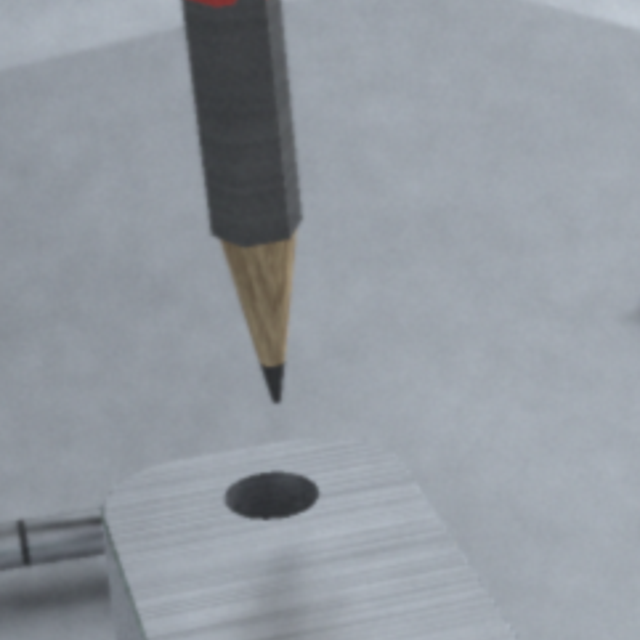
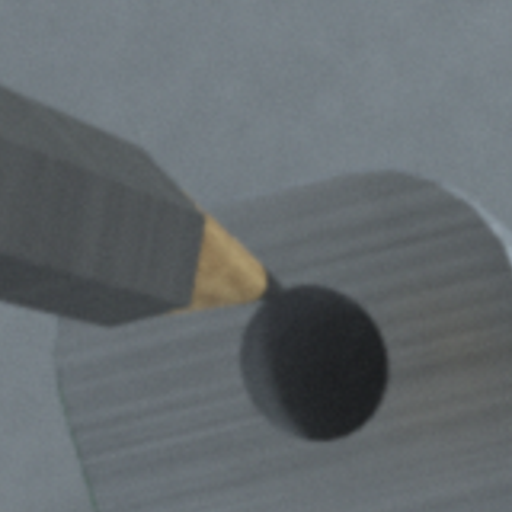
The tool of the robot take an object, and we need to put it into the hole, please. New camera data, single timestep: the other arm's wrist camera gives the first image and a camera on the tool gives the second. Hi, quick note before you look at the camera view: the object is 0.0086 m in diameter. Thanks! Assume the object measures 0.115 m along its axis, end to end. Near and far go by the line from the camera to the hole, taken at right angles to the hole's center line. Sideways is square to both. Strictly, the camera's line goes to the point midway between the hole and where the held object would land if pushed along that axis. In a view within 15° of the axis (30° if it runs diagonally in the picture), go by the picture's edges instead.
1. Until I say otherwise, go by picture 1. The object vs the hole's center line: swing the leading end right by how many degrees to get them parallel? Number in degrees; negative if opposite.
-2.2
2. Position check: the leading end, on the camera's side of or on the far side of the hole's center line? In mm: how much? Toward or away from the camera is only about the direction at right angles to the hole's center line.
Far side, 3 mm
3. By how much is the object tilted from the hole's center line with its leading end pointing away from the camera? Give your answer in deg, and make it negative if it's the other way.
3.1
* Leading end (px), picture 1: x=276, y=401
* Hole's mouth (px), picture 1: x=271, y=495
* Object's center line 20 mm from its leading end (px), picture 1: x=255, y=214
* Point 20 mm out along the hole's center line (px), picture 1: x=258, y=310
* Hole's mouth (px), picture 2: x=314, y=364
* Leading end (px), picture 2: x=276, y=289
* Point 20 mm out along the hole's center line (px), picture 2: x=184, y=305
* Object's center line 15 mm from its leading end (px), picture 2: x=159, y=250
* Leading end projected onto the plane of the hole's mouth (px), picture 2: x=328, y=317
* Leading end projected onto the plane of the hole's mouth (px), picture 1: x=282, y=480
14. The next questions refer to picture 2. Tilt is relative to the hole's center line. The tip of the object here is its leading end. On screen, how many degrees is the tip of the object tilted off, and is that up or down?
3.8°, up
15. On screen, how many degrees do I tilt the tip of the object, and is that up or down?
3.8°, down
